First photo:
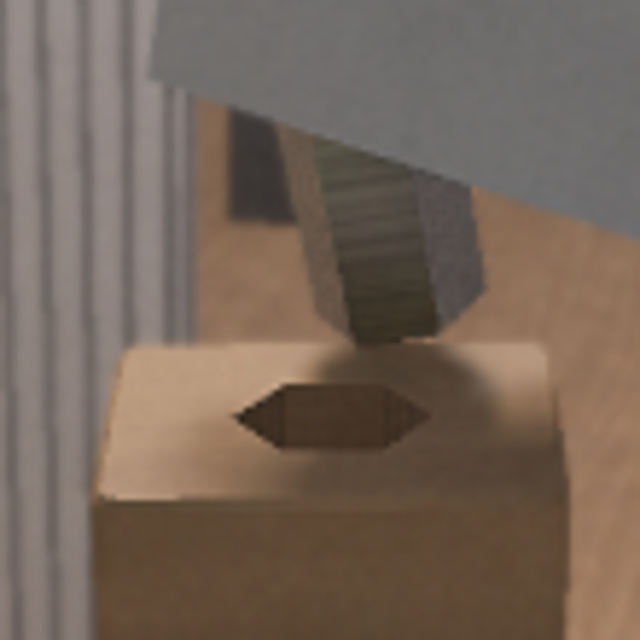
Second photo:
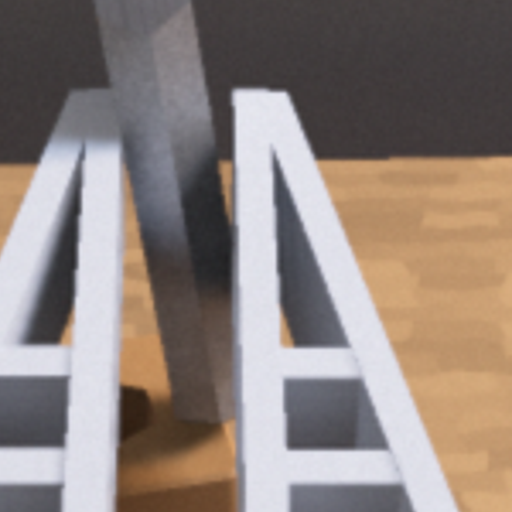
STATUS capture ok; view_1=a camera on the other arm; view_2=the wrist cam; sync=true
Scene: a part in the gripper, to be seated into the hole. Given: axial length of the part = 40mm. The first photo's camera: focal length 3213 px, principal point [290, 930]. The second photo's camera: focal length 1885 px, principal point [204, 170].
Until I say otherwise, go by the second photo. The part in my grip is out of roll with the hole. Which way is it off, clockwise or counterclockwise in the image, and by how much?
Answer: Clockwise, by 5°.
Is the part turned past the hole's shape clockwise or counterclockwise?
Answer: clockwise
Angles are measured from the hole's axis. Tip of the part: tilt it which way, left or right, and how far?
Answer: 7° to the left
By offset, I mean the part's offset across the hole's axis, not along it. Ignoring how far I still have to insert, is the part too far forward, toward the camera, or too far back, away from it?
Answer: It's too far forward.
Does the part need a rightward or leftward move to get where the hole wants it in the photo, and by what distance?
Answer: Leftward, 8.9 mm
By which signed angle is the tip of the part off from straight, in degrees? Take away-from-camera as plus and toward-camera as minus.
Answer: -9°
